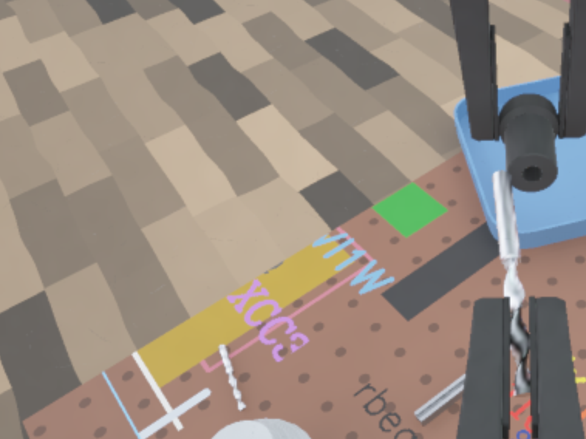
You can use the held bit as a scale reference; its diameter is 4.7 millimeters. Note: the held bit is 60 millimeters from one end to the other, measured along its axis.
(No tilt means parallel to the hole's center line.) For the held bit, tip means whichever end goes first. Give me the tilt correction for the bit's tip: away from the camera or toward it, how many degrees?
Away from the camera, 5°
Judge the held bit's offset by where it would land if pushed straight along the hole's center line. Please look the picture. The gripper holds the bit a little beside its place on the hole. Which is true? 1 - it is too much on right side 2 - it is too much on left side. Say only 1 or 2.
2
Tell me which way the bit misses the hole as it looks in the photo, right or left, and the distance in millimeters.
Left, 7.8 millimeters
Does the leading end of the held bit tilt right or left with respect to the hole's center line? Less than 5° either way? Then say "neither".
neither
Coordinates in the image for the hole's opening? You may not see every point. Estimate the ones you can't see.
(532, 174)
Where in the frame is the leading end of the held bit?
(501, 175)
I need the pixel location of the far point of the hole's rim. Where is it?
(532, 182)
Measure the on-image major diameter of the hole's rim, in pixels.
20
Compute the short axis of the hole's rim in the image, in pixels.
15
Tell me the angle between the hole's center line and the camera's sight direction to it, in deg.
42
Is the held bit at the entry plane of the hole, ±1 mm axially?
yes
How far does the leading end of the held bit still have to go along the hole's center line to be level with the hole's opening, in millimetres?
0.3 mm
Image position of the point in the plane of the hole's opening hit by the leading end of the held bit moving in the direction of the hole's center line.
(501, 174)
